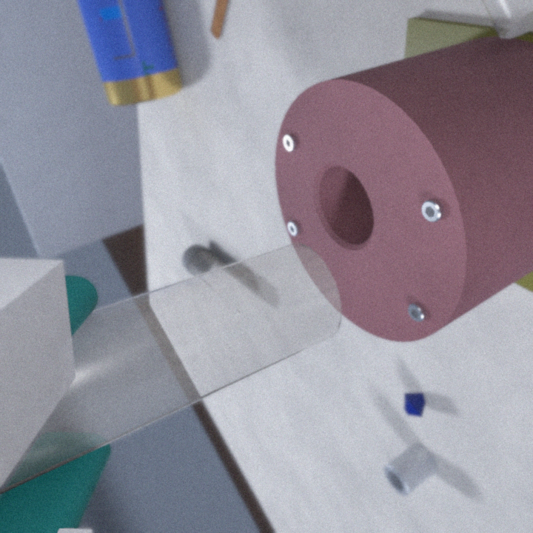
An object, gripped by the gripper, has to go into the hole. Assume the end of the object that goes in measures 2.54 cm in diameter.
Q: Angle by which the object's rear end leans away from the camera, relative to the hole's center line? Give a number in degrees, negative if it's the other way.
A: -3

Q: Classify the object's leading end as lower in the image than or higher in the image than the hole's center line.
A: lower

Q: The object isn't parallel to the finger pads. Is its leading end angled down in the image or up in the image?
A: up

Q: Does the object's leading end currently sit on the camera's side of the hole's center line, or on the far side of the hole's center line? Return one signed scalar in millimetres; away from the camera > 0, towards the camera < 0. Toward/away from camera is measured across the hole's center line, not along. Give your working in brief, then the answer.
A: Leading end at [310, 290], hole at [341, 207]
Gap along the axis ≈ 32.5 mm
Pushed straight in, it lands at [403, 244]
Its miss has a component of 41.2 px towards the camera
Scale that way ≈ 2.11 px/mm
Offset = 41.2 / 2.11 = 19.5 mm
So: -19.5
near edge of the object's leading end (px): [336, 283]
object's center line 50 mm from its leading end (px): [113, 370]
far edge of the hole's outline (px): [321, 219]
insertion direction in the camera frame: [0.83, -0.38, 0.41]
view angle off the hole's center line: 55°
